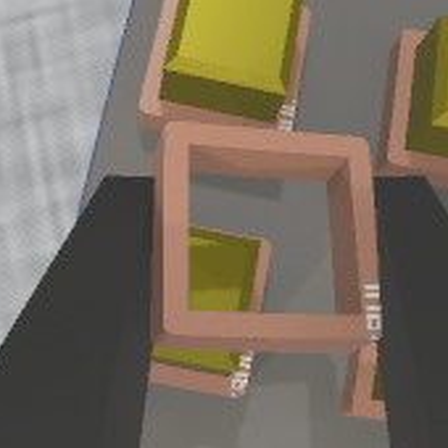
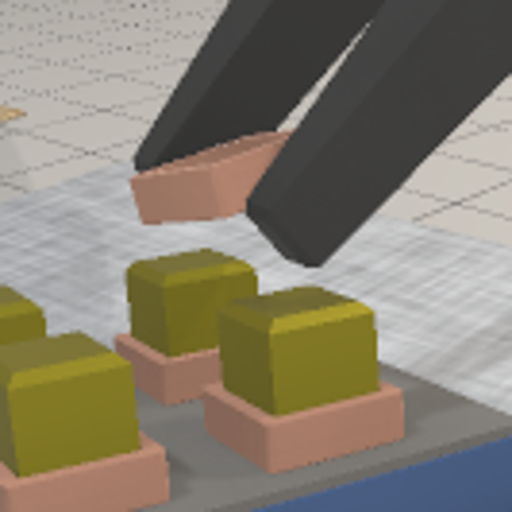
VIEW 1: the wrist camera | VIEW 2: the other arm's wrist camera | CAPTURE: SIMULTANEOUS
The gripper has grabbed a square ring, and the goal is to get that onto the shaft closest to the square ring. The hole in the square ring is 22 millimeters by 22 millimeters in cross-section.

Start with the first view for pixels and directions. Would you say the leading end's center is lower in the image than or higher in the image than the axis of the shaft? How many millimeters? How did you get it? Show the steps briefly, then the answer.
Leading end at (254, 251), shaft at (182, 290)
Gap along the axis ≈ 18.4 mm
Pushed straight on, it lands at (239, 271)
Its miss has a component of 21.5 px up in the image
Scale that way ≈ 6.36 px/mm
Offset = 21.5 / 6.36 = 3.4 mm
=> Higher, 3.4 mm

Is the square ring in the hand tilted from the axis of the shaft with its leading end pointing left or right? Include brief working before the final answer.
Leading end at (254, 251)
10 mm back along its center line: (276, 227)
If it were straight, that would be at (265, 237)
The difference has a component of 11.2 px right
At about 7.98 px/mm, that's 11.2 / 7.98 = 1.4 mm
Its back end leans asin(1.4 / 10) = 8° that way, so its leading end points left
=> Left

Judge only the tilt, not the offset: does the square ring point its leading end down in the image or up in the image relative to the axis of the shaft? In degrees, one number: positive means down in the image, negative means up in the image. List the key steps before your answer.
Leading end at (254, 251)
10 mm back along its center line: (276, 227)
If it were straight, that would be at (265, 237)
The difference has a component of 10.8 px up in the image
At about 7.8 px/mm, that's 10.8 / 7.8 = 1.4 mm
Its back end leans asin(1.4 / 10) = 8° that way, so its leading end points down in the image
=> 8

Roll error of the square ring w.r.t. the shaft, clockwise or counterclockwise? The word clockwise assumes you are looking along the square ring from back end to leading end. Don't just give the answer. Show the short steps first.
Across its leading end, its midline runs from (151, 244) to (352, 255)
Matched to the shaft, that would run from (153, 226) to (352, 272)
So it's rolled about 10° counterclockwise
=> Counterclockwise

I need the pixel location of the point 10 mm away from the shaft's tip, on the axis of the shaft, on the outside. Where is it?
(186, 282)

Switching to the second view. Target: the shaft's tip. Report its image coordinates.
(293, 300)

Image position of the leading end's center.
(241, 198)

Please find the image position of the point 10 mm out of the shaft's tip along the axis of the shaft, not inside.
(289, 246)

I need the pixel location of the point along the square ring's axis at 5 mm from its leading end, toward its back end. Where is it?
(234, 172)

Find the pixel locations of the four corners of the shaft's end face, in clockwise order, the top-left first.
(229, 300), (311, 284), (359, 300), (273, 318)

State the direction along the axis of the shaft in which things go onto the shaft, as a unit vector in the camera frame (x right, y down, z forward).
[0.09, 0.97, 0.21]

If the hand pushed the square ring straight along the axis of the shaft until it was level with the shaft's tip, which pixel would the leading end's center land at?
(250, 297)
